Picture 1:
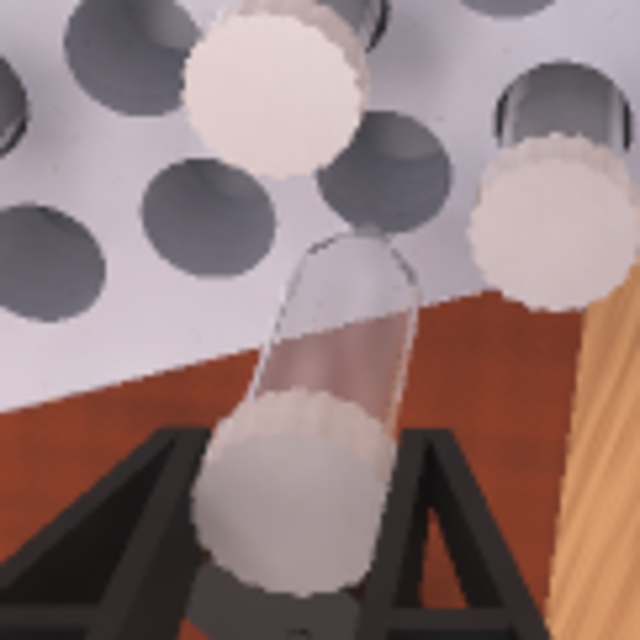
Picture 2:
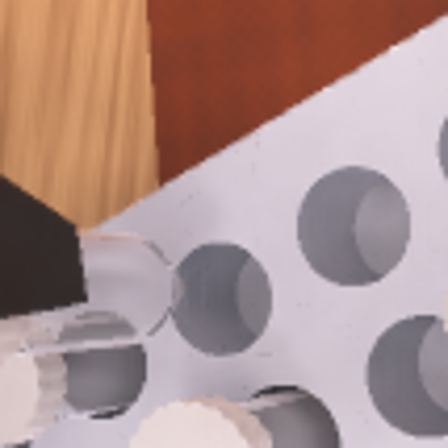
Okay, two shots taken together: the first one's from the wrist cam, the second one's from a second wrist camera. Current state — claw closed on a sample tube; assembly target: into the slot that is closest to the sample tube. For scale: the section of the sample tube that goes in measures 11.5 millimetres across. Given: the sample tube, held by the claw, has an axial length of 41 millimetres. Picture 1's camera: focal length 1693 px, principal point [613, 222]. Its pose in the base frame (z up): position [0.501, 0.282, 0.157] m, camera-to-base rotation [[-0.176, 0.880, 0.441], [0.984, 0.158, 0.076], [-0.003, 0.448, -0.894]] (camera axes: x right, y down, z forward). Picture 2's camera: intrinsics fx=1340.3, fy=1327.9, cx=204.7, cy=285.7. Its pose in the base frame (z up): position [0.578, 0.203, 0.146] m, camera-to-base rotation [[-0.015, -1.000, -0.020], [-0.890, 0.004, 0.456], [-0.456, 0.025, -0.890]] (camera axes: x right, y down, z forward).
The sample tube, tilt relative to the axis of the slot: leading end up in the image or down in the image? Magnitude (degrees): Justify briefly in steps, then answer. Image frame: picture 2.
Leading end at [173, 288]
10 mm back along its center line: [125, 289]
If it were straight, that would be at [125, 290]
The difference has a component of 1.5 px up in the image
At about 9.81 px/mm, that's 1.5 / 9.81 = 0.2 mm
Its rear end leans asin(0.2 / 10) = 1° that way, so its leading end points down in the image
So: Down, 1°

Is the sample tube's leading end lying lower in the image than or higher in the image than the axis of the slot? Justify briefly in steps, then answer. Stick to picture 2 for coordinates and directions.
Leading end at [173, 288], slot at [219, 299]
Gap along the axis ≈ 10.8 mm
Pushed straight in, it lands at [217, 285]
Its miss has a component of 13.6 px up in the image
Scale that way ≈ 8.64 px/mm
Offset = 13.6 / 8.64 = 1.6 mm
So: Higher

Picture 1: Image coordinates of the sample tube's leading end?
[369, 238]

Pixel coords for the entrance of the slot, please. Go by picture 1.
[383, 173]

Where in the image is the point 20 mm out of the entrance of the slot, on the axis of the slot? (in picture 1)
[354, 271]

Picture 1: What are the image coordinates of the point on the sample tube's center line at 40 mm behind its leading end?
[296, 505]

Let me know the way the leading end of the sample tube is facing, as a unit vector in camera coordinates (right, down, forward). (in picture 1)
[0.00, -0.46, 0.89]

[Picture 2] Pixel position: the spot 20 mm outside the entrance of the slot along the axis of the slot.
[131, 305]

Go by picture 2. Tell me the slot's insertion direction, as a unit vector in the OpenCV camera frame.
[0.46, -0.03, 0.89]

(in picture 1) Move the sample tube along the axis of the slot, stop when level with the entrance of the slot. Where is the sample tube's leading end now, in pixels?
[383, 188]
